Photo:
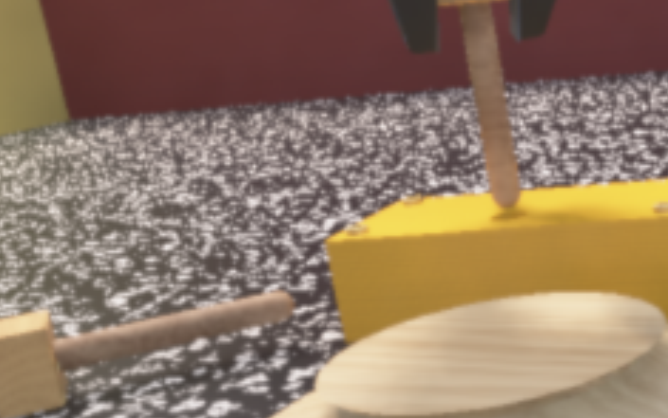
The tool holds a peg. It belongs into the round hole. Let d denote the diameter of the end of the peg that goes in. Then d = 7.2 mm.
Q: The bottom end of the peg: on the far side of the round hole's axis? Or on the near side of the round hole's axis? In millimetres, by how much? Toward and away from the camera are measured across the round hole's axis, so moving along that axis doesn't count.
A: Hard to tell from this view: somewhere between 5.0 mm to the far side and 19.0 mm to the far side. I'd look again from closer, or from another side.
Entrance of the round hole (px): (508, 215)
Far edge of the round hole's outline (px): (508, 212)
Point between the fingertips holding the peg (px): (475, 41)
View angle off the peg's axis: 79 degrees
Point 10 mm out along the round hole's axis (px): (502, 174)
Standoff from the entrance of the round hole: 0.1 mm
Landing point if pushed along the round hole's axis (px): (508, 207)
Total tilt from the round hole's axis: 0 degrees
